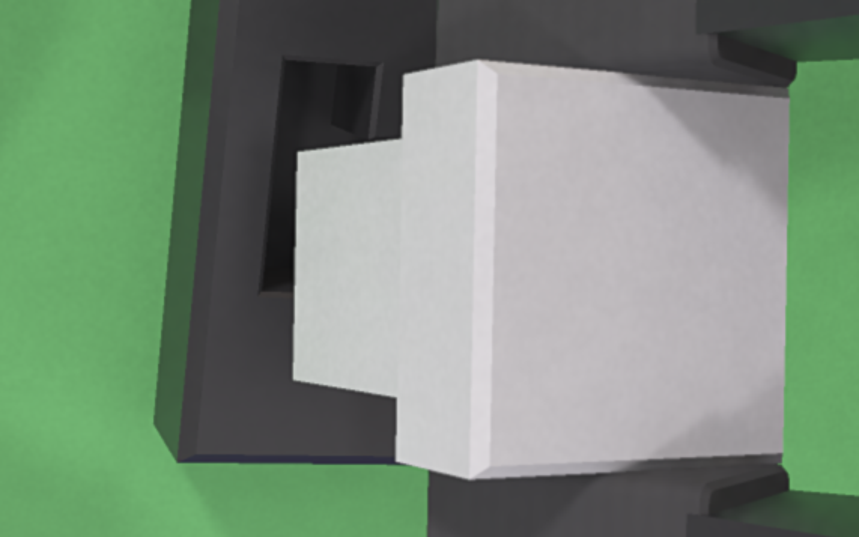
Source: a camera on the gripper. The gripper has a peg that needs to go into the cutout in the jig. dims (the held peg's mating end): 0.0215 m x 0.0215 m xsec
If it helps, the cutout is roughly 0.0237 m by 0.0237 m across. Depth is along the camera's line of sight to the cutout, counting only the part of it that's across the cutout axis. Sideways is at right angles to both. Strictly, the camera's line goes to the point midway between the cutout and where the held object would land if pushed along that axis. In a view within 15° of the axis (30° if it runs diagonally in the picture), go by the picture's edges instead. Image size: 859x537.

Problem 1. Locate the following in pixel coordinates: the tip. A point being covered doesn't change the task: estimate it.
x=386, y=267
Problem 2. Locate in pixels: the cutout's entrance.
x=385, y=184
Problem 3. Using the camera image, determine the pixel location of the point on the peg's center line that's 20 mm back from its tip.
x=510, y=270
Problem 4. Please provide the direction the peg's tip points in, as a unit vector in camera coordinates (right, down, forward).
[-0.41, -0.01, 0.91]
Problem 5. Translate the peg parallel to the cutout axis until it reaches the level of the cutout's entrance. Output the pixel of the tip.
x=362, y=252
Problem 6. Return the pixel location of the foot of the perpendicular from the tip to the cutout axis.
x=410, y=196
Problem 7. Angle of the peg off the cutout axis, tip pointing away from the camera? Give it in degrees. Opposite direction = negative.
-5
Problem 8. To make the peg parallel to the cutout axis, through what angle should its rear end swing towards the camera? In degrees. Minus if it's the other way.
+5
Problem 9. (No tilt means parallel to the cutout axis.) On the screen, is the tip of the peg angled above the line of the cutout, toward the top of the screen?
No
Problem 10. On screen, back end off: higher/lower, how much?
Higher, 16°
